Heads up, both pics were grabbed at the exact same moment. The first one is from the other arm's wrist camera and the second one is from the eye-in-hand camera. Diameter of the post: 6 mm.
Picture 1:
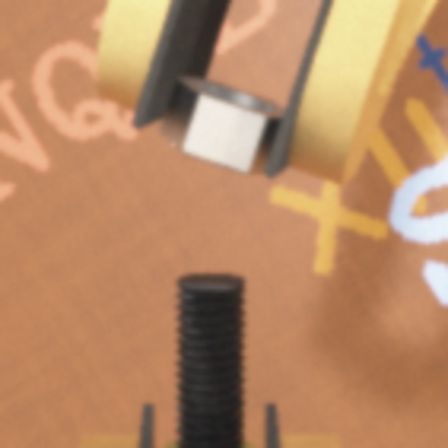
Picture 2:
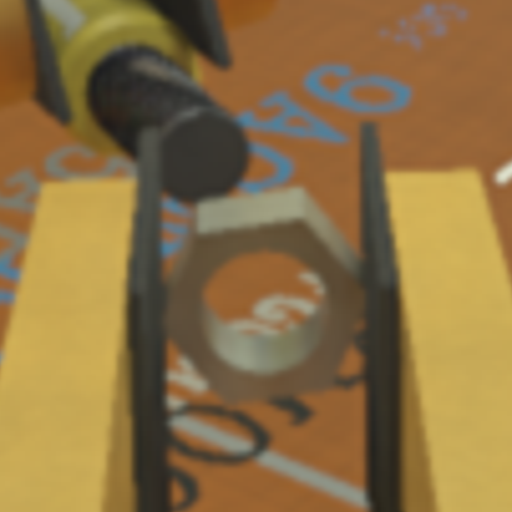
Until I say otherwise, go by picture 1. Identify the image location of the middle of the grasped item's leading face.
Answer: (219, 155)

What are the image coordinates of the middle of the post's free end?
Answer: (211, 278)

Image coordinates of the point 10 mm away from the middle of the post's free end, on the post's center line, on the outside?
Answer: (211, 158)

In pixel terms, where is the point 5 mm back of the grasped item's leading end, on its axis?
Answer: (237, 99)

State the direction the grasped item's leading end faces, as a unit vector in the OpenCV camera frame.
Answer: [-0.31, 0.93, 0.22]

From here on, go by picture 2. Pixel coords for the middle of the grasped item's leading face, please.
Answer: (263, 277)

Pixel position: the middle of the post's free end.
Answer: (203, 158)

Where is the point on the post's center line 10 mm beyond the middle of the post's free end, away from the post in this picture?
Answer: (260, 213)

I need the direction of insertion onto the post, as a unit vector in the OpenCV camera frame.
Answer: [-0.31, -0.21, 0.93]

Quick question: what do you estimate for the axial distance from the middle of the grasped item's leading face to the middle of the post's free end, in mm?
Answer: 9.8 mm

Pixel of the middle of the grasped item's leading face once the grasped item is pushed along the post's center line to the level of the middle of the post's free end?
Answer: (207, 220)

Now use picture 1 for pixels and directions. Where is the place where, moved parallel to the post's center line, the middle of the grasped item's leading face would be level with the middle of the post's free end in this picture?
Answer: (218, 270)

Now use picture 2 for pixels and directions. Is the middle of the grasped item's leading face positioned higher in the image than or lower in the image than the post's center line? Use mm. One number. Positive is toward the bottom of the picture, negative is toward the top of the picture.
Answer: 3.7

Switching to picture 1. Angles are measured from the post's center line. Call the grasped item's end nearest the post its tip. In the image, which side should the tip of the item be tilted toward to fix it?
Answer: Right

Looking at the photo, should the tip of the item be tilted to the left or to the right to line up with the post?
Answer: To the right.
